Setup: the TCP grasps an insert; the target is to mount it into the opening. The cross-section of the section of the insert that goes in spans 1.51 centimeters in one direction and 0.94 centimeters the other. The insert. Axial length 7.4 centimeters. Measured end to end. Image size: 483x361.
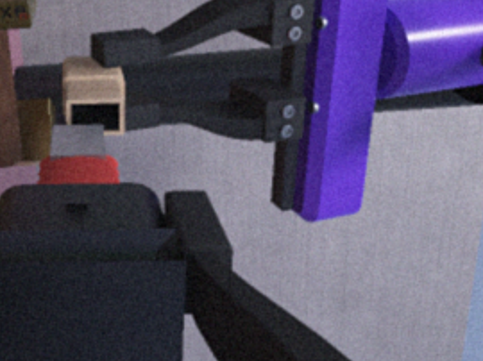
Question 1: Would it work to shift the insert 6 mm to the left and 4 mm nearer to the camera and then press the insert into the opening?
No. That move goes the wrong way. Move the insert 6 mm to the right and 4 mm nearer to the camera. Then push it straight in.
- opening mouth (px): x=95, y=117
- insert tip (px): x=78, y=138
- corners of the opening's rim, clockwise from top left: x=70, y=103, x=119, y=102, x=120, y=131, x=71, y=132
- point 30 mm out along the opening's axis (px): x=100, y=162
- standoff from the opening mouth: 5 mm
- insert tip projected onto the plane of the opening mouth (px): x=78, y=131
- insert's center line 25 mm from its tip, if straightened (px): x=79, y=178
